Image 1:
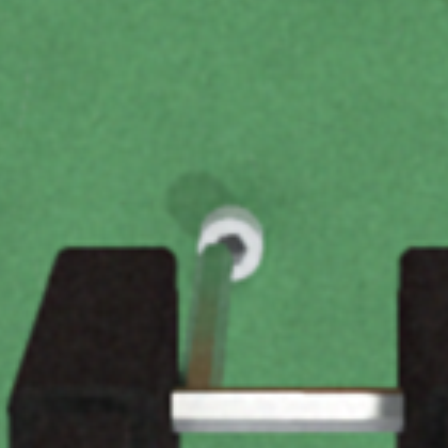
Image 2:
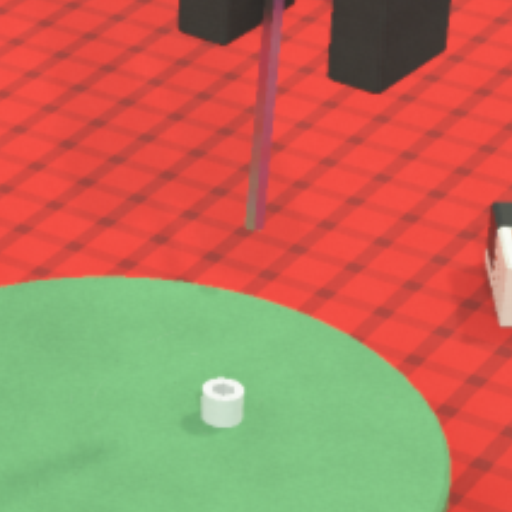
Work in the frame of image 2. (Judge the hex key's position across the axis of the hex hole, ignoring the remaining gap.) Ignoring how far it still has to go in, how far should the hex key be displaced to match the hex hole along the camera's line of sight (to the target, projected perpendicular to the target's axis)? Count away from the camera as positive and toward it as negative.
-6.2 mm
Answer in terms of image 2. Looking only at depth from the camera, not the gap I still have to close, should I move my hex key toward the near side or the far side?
Toward the near side.
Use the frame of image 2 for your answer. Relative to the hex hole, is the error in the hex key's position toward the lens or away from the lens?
Away from the lens
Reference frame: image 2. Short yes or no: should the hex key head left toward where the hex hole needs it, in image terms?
Yes
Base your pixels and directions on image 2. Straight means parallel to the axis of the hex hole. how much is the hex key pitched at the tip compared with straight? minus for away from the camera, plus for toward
+2°
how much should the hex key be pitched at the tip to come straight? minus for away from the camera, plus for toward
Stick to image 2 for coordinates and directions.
-2°
